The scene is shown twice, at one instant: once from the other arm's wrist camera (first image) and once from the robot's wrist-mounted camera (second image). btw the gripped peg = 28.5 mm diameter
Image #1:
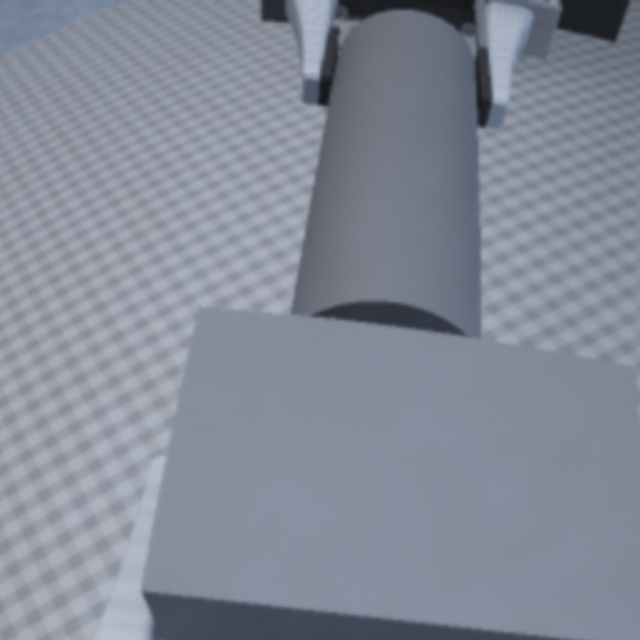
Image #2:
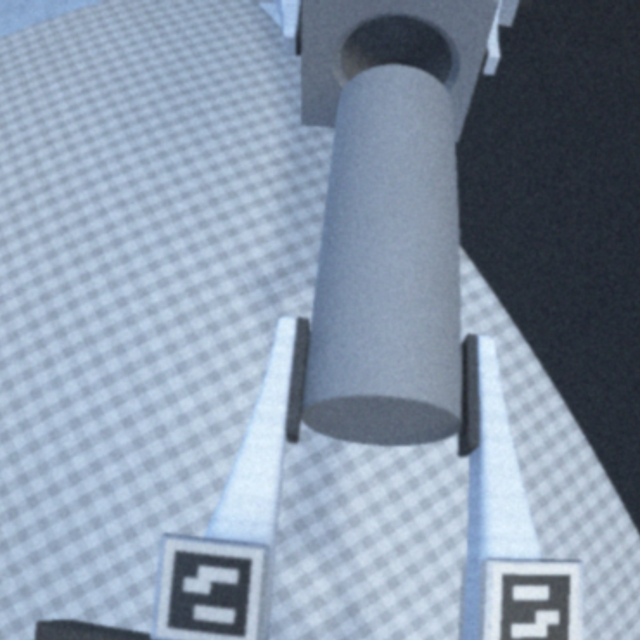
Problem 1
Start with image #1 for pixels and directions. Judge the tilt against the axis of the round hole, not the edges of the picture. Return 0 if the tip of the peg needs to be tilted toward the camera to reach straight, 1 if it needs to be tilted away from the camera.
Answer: 1

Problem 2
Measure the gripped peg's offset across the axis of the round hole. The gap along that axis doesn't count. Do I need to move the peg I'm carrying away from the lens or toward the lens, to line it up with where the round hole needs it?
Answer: I need to move it toward the lens.
